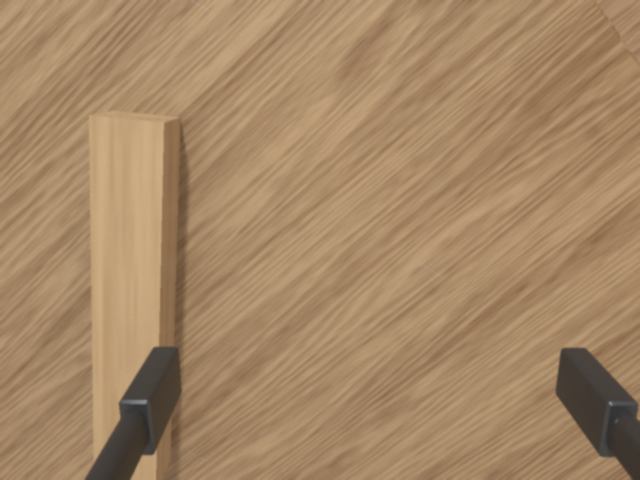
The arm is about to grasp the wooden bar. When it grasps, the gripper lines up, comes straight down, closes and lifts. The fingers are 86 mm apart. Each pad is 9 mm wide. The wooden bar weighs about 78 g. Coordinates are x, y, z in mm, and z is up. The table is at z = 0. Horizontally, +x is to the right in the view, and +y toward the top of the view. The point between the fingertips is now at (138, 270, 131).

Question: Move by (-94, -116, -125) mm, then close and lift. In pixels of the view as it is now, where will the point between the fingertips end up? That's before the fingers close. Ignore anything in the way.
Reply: (153, 453)

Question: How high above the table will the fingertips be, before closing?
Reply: 6 mm

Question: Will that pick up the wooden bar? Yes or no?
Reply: Yes
